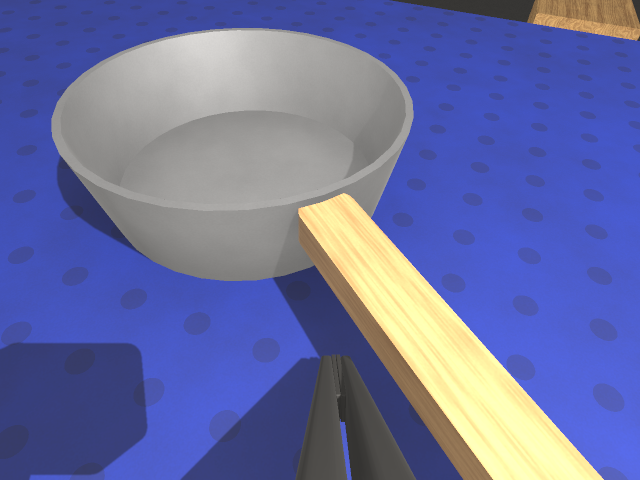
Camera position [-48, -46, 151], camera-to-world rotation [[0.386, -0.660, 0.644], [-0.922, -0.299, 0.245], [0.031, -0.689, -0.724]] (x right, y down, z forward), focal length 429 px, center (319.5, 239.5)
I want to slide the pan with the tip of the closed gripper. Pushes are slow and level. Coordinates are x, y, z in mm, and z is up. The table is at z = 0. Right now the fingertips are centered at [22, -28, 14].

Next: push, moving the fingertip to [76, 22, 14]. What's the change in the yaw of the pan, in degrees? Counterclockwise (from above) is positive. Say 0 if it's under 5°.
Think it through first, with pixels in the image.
The push goes from [335, 365] to [276, 223].
In the image, it goes mostly up.
The center of mass is at [252, 161]. Projected to the push's height, it's at [253, 167].
The push's line passes through the center of mass.
Pushing up, through the center of mass, slides it with almost no turn.
Answer: 0

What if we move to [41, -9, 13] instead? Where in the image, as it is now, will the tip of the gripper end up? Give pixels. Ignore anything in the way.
[308, 306]

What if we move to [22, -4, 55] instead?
[268, 268]

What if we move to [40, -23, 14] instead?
[342, 318]

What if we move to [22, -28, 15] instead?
[335, 363]
